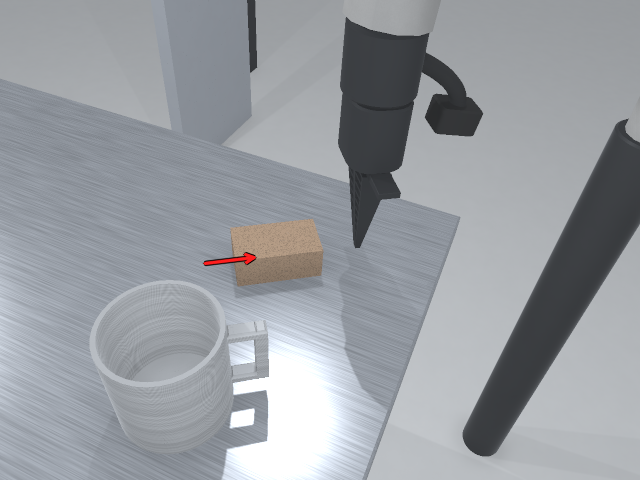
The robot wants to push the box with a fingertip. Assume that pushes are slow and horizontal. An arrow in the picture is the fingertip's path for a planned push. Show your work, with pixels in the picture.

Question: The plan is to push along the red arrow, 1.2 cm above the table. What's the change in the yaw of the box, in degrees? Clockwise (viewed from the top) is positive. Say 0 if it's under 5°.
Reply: Center of mass: [276, 251]
Path: [205, 263] to [253, 257]
Looking along the push, its line passes 0.1 cm left of the center of mass.
That leaves almost no lever to turn it.
Answer: 0
